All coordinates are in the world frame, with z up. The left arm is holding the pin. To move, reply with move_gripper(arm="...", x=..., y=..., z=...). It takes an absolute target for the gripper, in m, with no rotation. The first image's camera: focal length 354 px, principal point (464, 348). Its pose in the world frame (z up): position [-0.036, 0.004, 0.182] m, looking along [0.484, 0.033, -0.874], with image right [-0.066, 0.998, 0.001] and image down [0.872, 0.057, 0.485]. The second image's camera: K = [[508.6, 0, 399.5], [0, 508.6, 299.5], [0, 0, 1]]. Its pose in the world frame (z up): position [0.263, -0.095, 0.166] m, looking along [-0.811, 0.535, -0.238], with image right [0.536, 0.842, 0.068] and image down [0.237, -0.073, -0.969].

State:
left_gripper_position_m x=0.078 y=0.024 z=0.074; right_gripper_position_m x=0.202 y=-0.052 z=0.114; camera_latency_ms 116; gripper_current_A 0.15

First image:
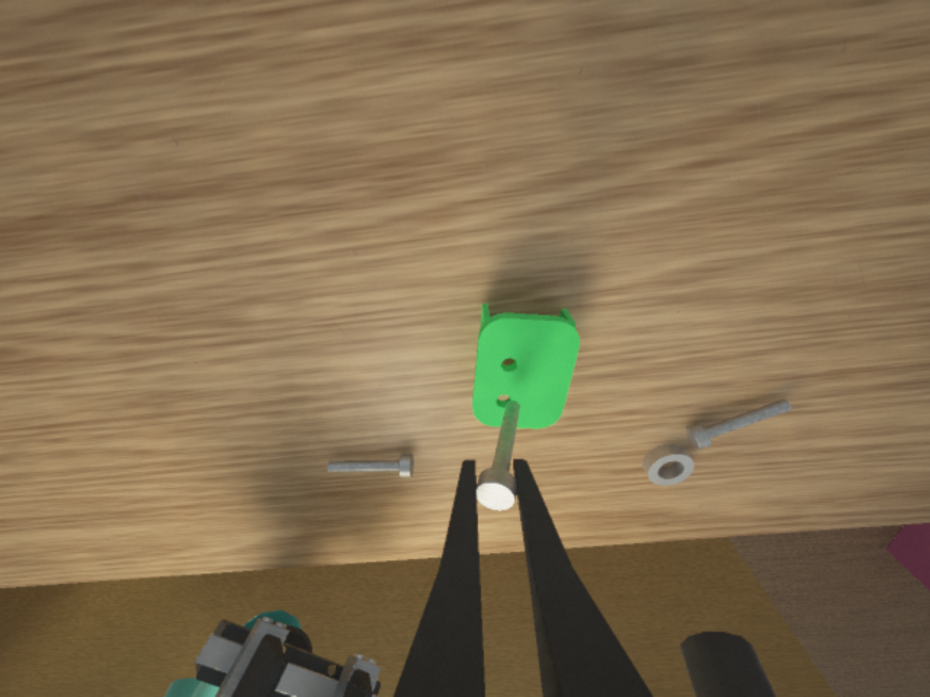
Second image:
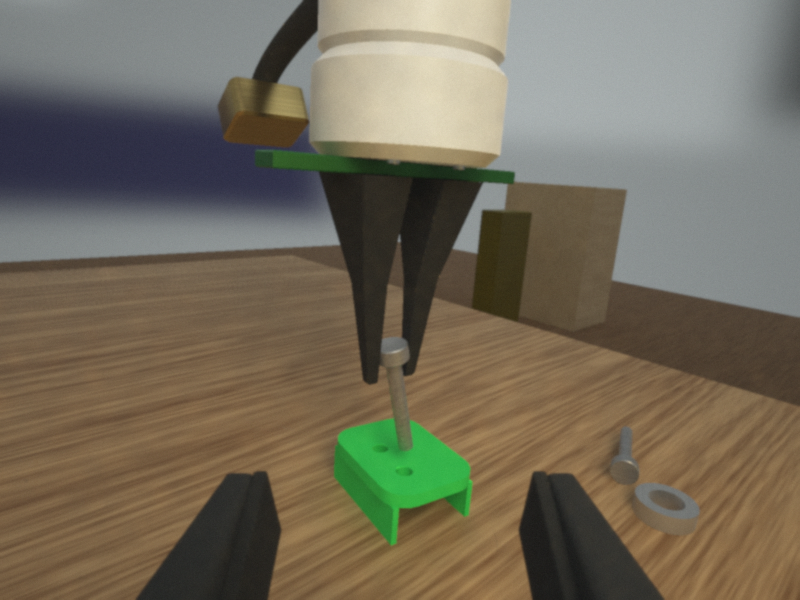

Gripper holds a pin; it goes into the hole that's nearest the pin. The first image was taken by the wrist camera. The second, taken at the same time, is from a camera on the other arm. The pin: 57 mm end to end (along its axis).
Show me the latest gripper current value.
0.15 A
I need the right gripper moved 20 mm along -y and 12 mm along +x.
move_gripper(arm="right", x=0.214, y=-0.072, z=0.114)
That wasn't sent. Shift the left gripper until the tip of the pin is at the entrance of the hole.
move_gripper(arm="left", x=0.083, y=0.021, z=0.064)
